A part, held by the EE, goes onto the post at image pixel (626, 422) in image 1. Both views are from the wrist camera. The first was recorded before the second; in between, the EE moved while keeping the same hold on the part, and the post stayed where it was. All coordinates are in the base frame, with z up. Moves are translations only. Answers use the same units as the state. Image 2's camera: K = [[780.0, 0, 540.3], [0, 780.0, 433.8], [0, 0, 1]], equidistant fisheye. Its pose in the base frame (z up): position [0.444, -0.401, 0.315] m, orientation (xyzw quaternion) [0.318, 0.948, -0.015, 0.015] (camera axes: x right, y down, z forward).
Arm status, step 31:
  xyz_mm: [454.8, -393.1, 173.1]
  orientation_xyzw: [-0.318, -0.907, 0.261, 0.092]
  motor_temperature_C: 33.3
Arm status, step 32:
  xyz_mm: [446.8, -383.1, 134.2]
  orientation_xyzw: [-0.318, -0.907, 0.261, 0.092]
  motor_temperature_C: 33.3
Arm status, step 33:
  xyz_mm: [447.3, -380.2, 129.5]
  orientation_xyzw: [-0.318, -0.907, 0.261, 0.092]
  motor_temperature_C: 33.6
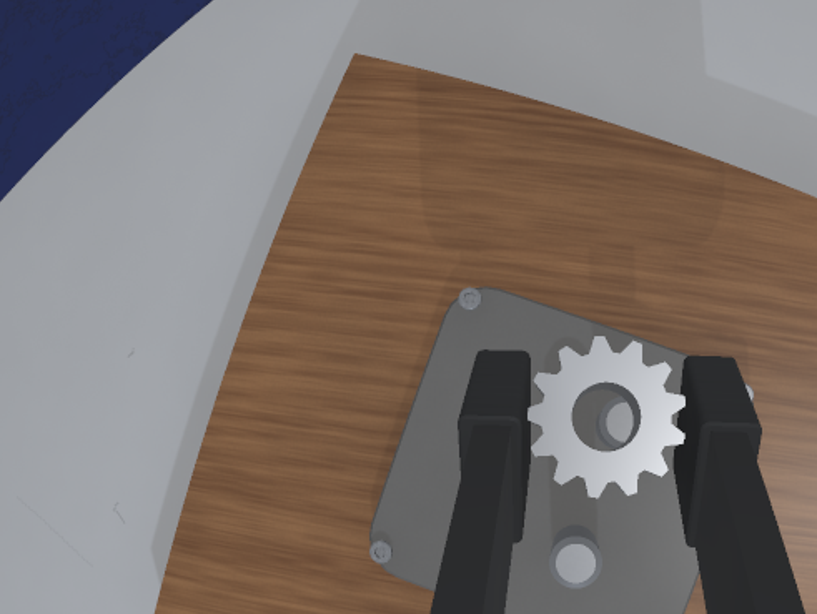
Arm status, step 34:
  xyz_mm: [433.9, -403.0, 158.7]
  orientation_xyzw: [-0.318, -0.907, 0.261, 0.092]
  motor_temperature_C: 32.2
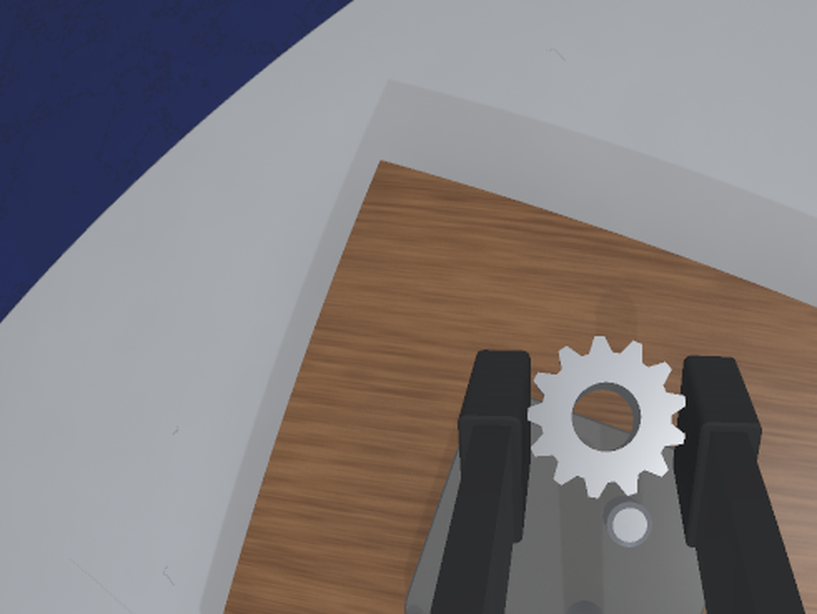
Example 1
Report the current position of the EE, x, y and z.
[433.9, -403.0, 158.7]

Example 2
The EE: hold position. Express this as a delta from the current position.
[0.0, 0.0, 0.0]
